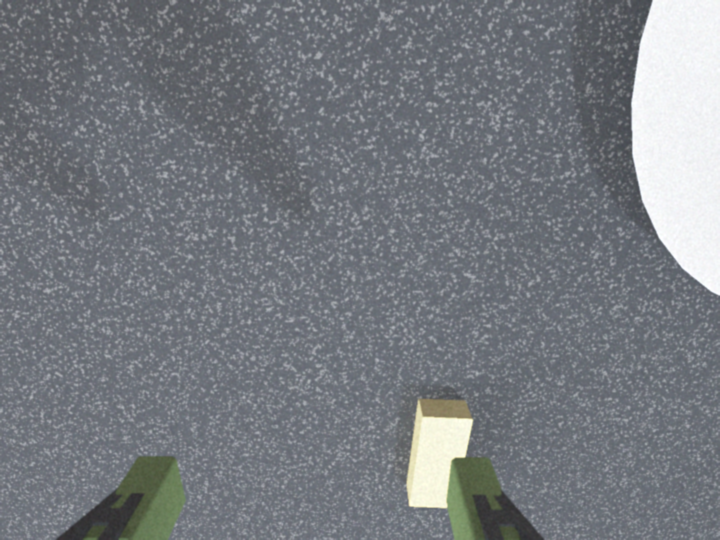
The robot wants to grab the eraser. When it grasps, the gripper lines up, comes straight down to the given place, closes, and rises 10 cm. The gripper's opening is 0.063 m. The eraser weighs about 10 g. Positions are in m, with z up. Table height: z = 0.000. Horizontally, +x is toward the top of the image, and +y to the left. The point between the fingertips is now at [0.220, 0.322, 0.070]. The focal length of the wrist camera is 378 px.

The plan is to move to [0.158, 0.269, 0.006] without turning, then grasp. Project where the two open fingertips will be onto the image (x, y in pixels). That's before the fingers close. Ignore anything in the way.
[384, 456] and [523, 457]

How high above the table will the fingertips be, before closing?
0.006 m

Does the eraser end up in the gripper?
Yes.

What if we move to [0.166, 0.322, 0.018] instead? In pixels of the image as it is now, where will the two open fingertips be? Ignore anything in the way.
[258, 465] and [409, 466]

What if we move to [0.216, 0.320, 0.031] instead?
[241, 387] and [428, 388]
